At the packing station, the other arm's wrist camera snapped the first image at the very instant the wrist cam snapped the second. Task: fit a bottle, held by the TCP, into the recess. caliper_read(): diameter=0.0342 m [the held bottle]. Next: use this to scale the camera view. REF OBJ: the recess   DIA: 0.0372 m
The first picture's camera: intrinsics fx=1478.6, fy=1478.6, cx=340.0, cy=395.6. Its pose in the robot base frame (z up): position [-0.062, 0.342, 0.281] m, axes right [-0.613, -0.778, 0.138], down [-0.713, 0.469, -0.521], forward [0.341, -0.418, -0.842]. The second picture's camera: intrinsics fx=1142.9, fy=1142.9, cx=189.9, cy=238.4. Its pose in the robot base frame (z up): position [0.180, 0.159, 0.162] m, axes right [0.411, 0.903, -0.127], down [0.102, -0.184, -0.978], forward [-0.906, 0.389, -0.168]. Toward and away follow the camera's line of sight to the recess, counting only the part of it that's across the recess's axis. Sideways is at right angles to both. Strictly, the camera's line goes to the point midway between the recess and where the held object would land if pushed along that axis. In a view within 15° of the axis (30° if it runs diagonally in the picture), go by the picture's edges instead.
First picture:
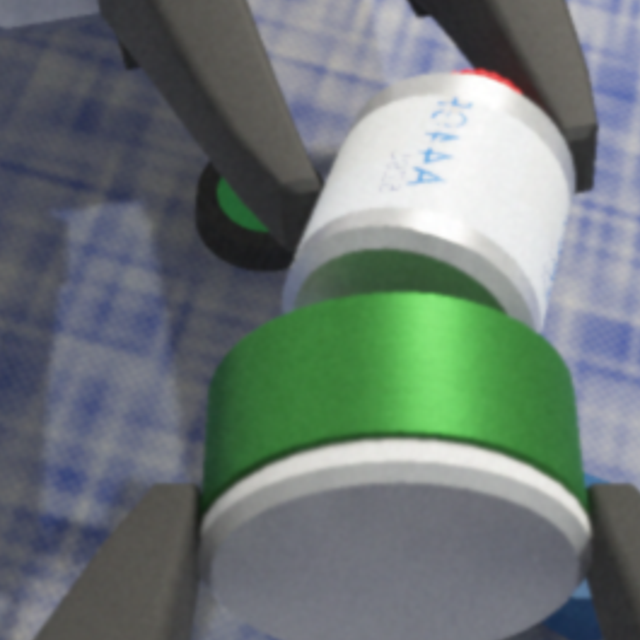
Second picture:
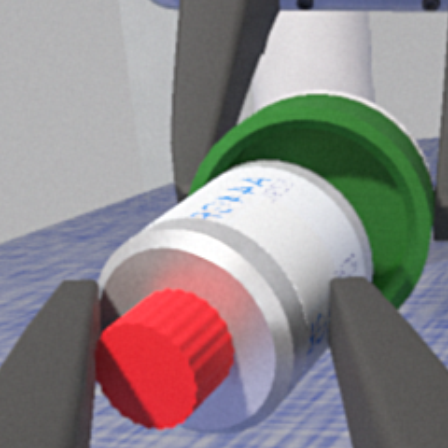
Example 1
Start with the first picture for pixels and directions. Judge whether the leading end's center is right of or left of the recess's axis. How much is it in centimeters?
Right, 0.20 cm
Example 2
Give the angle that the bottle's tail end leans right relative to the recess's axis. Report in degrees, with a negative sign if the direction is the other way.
14
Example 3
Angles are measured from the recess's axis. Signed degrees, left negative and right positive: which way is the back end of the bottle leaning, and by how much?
+14°
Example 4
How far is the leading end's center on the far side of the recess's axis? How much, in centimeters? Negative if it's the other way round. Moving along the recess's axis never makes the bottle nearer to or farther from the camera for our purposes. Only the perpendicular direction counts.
0.10
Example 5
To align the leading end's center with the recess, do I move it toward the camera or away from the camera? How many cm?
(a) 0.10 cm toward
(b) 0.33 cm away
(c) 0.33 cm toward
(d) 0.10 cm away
a
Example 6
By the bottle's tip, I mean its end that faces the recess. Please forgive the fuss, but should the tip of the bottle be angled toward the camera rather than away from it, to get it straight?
No
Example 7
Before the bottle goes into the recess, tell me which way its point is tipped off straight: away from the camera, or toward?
Toward
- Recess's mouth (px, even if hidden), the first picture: (390, 408)
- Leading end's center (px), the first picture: (403, 337)
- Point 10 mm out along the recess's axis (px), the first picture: (388, 344)
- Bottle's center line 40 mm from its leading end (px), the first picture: (464, 154)
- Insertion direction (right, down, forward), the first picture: [0.00, 0.82, -0.57]
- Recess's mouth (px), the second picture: (304, 229)
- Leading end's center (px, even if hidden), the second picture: (284, 249)
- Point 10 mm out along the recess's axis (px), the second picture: (296, 243)
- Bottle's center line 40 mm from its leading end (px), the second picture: (175, 348)
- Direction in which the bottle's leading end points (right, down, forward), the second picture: [0.47, -0.36, 0.81]
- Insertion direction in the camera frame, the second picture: [0.24, -0.25, 0.94]
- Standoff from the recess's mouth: 1.18 cm
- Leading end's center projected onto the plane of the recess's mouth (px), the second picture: (294, 233)
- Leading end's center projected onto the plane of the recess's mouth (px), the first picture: (406, 412)
